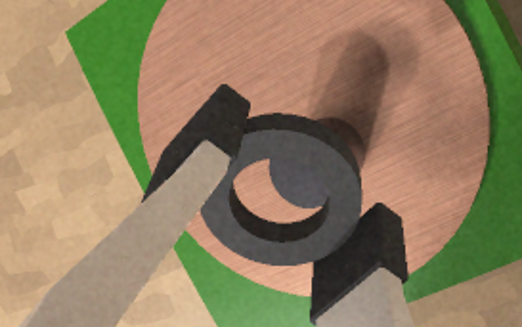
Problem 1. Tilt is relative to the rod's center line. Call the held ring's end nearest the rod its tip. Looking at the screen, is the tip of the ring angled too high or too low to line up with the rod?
Too high

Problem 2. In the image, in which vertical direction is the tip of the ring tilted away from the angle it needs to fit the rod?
Up

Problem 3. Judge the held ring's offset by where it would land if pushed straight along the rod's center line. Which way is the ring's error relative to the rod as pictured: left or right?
Right

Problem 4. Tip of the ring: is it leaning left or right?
Left.

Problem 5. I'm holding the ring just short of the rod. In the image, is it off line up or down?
up

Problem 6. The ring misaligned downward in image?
No

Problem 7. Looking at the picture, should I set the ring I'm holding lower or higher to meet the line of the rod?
lower
